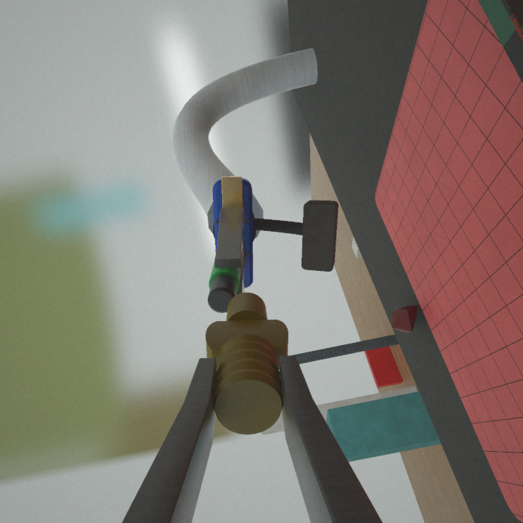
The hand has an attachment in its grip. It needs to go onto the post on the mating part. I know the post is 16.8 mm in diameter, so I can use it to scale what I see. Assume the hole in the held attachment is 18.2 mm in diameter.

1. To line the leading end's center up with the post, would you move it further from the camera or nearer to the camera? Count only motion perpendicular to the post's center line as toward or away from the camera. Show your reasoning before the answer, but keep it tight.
Leading end at (246, 309), post at (221, 301)
Gap along the axis ≈ 12.6 mm
Pushed straight on, it lands at (246, 300)
Its miss has a component of 2.8 px nearer to the camera
Scale that way ≈ 1.55 px/mm
Offset = 2.8 / 1.55 = 1.8 mm
Final answer: Further

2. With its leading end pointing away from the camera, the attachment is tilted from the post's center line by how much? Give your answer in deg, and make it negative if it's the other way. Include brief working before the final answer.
If it were straight, the attachment would be seen about 27° from end-on
It's seen about 26° from end-on
Its tail end leans 27 - 26 = 1° nearer to the camera, so its leading end points further from the camera
Final answer: 1
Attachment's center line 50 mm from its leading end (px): (247, 364)
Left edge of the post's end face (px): (210, 300)
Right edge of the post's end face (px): (233, 302)
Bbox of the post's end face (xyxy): [210, 290, 233, 311]
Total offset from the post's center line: 14.5 mm
